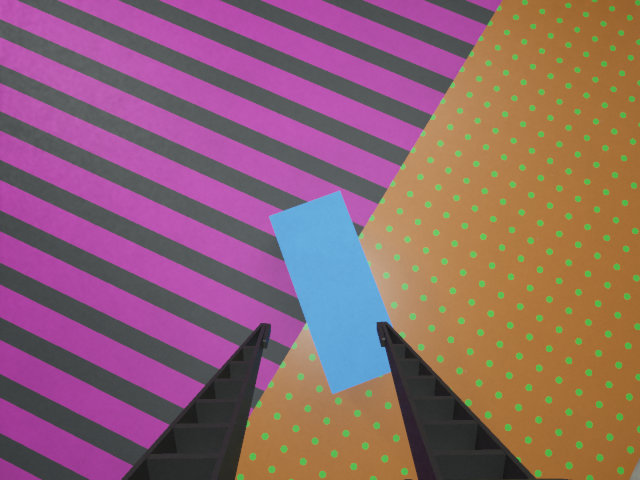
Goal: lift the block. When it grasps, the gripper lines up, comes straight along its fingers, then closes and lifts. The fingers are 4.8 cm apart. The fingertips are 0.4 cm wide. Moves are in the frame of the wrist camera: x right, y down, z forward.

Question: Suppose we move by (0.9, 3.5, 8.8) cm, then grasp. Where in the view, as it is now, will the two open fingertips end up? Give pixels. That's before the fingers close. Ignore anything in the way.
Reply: (299, 350) and (370, 349)

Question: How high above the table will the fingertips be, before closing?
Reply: 6.3 cm

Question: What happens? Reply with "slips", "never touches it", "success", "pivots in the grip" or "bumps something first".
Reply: never touches it
